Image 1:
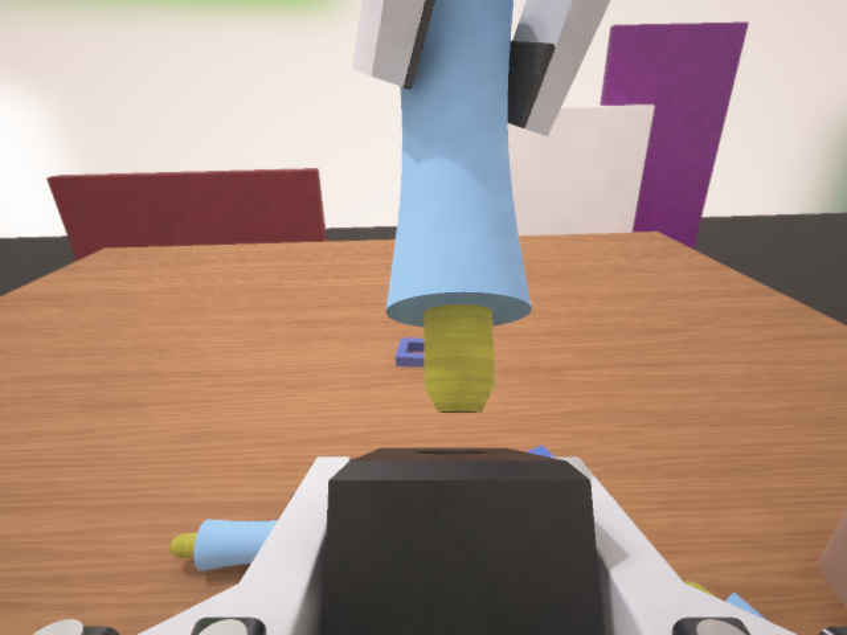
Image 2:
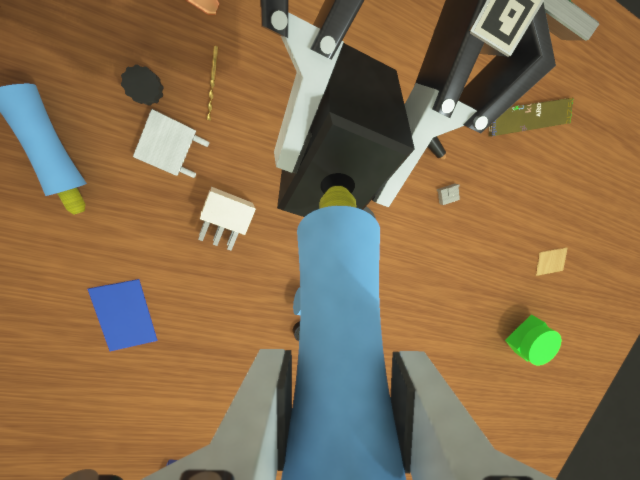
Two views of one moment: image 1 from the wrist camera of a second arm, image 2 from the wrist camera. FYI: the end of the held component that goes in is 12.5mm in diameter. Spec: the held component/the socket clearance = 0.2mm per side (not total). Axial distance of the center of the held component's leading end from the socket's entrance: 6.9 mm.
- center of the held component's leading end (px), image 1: (459, 411)
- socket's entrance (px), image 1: (451, 452)
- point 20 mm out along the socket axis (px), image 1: (449, 340)
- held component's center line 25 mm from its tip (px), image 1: (457, 275)
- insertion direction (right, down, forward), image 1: [0.00, 0.97, -0.23]
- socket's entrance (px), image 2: (337, 186)
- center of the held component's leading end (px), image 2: (337, 194)
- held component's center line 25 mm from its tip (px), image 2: (338, 252)
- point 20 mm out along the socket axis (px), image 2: (338, 228)
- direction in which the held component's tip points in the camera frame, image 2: [0.02, -0.80, 0.59]
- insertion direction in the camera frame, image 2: [0.02, -0.80, 0.59]
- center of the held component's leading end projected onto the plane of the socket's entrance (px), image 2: (337, 180)
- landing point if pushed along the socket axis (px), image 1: (460, 453)
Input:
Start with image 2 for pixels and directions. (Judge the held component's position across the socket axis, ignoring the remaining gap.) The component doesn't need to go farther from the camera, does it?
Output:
Yes, it does.
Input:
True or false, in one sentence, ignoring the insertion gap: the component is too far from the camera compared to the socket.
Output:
False, it is not too far from the camera.
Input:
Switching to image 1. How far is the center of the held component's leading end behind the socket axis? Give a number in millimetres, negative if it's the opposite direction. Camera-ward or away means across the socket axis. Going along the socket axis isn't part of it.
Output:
-2
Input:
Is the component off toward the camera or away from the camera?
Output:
toward the camera
